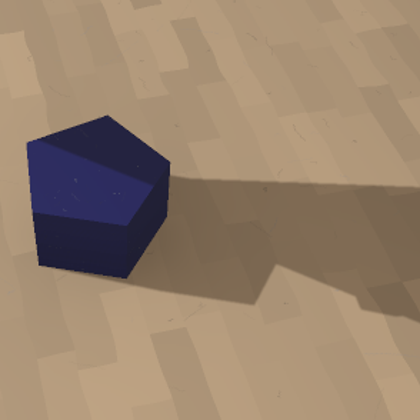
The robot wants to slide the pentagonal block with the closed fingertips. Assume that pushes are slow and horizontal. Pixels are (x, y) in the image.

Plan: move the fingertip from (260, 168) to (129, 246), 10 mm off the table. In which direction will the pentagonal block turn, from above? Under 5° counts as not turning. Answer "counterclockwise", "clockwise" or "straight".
clockwise
